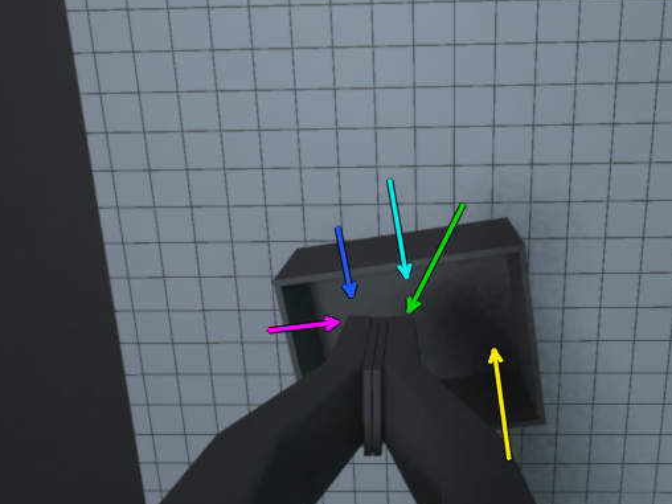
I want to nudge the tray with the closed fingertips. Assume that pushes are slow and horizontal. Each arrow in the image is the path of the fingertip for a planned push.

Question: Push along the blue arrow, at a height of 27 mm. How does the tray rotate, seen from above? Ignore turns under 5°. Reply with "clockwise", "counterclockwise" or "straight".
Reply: counterclockwise
